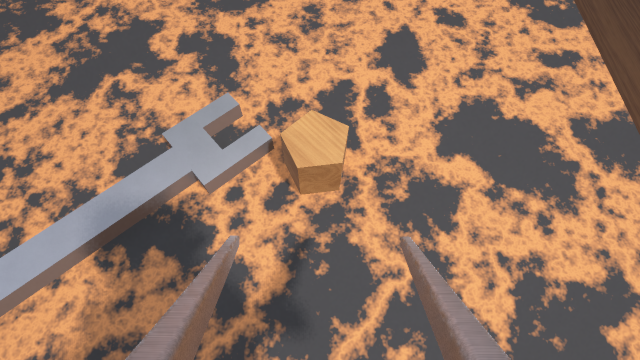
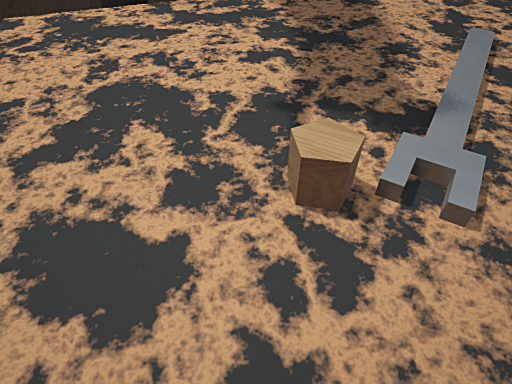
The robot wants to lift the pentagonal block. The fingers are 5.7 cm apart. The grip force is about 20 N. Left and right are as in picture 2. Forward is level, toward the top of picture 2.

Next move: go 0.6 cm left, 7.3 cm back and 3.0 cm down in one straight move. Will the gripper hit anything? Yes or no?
No
